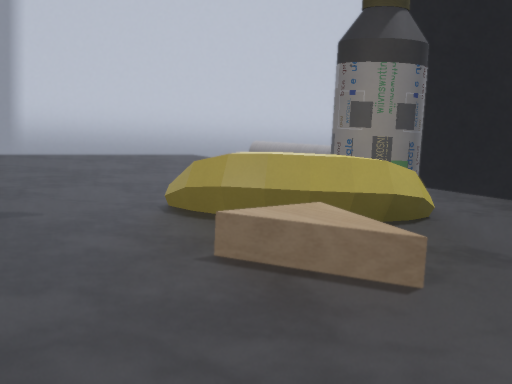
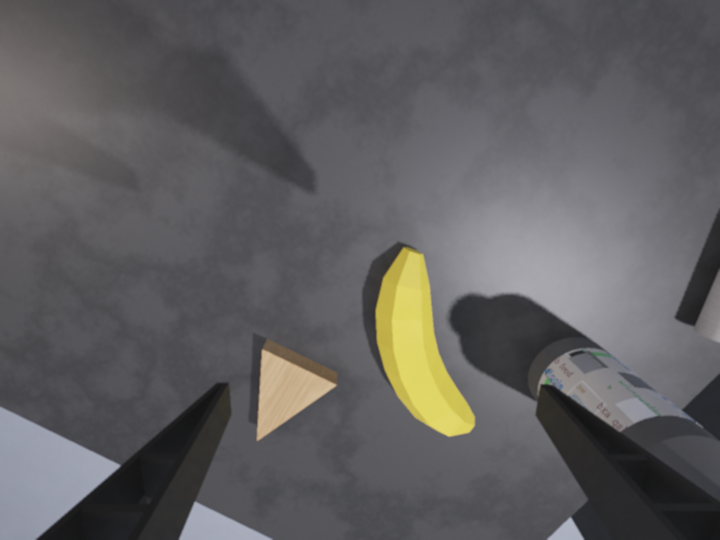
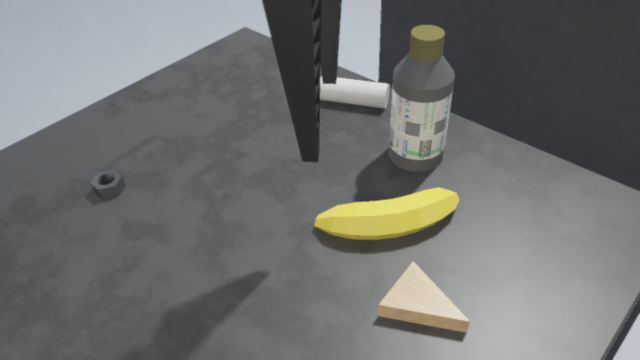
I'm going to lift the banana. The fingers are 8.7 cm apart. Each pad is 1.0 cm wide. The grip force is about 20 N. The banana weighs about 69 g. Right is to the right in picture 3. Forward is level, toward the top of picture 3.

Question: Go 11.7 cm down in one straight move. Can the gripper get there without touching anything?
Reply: Yes.
